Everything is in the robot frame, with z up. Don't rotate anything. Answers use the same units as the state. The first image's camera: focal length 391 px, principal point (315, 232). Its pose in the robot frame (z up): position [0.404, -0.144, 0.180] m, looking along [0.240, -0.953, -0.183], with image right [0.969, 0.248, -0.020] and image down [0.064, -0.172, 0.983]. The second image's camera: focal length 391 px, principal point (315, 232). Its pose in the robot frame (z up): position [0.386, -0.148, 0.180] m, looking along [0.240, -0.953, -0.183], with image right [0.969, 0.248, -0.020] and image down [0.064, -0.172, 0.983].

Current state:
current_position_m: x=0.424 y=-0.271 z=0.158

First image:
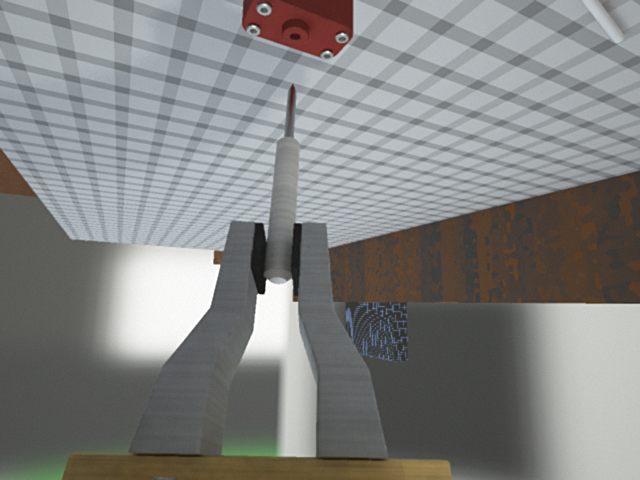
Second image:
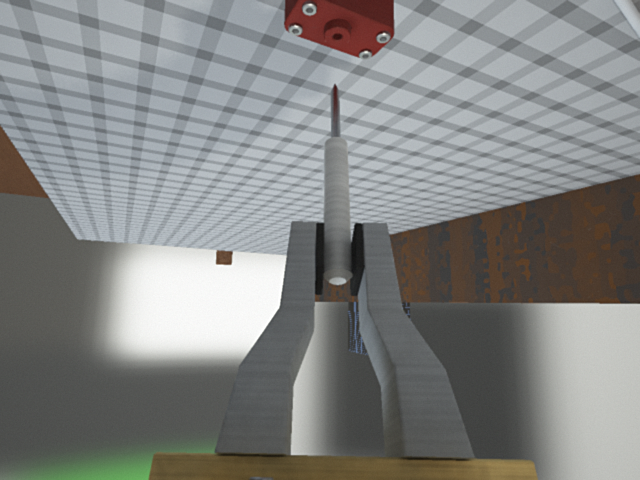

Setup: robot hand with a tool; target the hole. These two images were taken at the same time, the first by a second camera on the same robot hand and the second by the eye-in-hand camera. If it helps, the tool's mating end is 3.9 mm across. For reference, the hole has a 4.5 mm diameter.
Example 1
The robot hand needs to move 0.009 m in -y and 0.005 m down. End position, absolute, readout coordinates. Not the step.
x=0.424 y=-0.280 z=0.153
